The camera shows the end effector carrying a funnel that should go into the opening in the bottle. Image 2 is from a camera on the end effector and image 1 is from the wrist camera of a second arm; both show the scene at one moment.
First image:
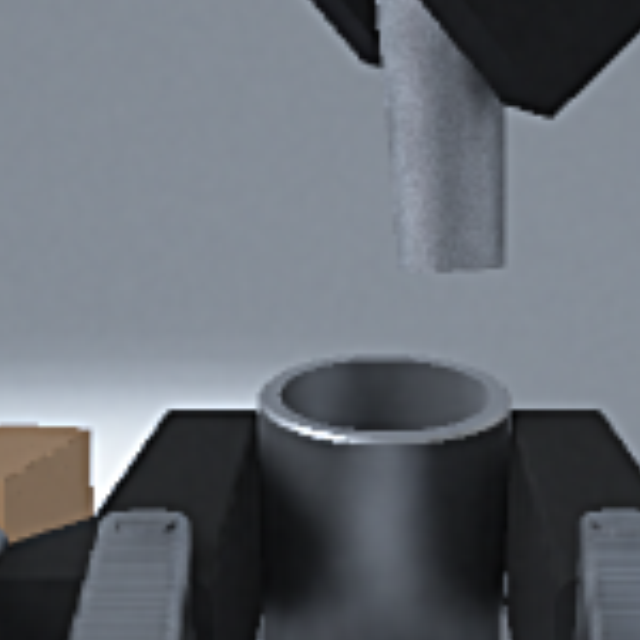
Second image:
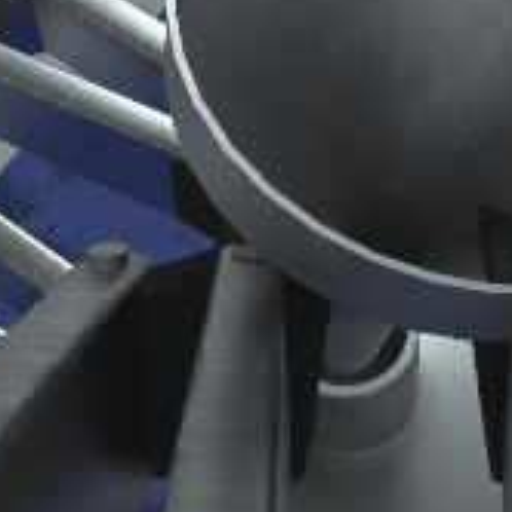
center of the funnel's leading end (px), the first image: (452, 267)
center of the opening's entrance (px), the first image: (385, 393)
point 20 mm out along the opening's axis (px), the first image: (388, 190)
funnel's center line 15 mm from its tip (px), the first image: (445, 111)
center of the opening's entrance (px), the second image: (346, 329)
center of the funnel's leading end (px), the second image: (346, 340)
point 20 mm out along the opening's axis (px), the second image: (341, 272)
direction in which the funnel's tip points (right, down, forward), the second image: [-0.20, 0.43, 0.88]
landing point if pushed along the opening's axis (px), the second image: (348, 370)
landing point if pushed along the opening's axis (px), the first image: (448, 380)
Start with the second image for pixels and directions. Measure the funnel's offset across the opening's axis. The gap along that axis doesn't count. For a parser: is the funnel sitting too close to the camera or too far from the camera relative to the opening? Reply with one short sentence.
It is too close to the camera.
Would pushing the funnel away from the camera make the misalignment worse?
No
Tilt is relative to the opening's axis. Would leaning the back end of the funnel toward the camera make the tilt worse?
Yes
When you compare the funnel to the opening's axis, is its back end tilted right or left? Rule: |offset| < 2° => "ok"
right
